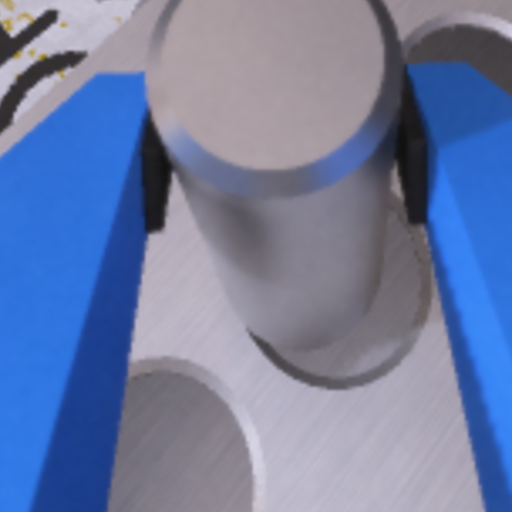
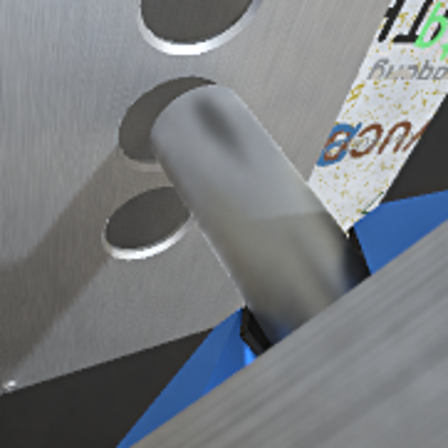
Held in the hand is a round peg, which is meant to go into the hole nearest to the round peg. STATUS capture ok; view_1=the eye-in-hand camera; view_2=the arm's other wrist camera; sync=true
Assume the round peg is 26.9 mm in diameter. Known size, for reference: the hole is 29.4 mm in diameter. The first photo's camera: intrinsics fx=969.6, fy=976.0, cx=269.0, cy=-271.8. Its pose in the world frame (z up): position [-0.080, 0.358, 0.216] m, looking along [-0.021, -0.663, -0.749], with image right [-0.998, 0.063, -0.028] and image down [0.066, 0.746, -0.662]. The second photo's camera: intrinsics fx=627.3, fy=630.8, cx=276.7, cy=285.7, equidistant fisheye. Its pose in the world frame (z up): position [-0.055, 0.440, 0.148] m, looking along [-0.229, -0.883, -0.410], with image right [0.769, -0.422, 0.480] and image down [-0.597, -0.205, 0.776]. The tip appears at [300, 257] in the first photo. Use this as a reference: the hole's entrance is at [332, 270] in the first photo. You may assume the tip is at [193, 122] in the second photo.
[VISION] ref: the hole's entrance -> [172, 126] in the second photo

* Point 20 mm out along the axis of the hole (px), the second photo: [203, 178]
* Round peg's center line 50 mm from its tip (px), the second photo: [292, 263]
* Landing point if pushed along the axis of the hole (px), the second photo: [190, 116]
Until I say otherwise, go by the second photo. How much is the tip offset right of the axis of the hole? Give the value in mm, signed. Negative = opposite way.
+5.4
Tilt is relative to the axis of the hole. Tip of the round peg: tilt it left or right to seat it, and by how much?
Right by 1.8°
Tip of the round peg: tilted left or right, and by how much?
Left by 1.8°
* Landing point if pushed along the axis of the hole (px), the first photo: [300, 260]
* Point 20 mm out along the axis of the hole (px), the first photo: [335, 237]
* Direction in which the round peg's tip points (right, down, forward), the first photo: [0.06, 0.66, 0.75]
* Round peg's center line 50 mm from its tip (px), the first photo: [286, 155]
